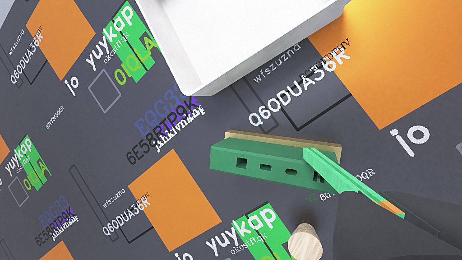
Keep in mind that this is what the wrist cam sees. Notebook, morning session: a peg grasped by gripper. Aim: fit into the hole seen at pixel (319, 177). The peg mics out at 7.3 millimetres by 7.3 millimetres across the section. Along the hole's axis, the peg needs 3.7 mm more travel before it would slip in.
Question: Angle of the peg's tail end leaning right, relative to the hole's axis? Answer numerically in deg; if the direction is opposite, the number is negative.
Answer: +20

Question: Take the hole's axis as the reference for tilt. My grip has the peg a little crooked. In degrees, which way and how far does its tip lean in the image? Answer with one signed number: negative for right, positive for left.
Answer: 20°

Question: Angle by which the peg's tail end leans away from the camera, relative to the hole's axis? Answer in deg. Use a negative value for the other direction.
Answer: +2

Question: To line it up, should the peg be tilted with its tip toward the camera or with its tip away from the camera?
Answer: Tilt it 2° with its tip away from the camera.

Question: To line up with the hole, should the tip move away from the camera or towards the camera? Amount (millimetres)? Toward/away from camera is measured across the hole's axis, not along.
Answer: Away, 18.1 mm

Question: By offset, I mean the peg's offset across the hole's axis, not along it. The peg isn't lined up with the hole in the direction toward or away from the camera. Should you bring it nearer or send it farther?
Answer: Farther
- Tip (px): (308, 152)
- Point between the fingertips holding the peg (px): (368, 200)
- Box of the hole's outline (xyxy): [312, 171, 325, 182]
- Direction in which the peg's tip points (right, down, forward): [0.00, -0.18, 0.98]
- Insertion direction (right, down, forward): [0.35, -0.14, 0.93]
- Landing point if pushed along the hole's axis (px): (308, 151)
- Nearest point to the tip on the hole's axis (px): (319, 178)
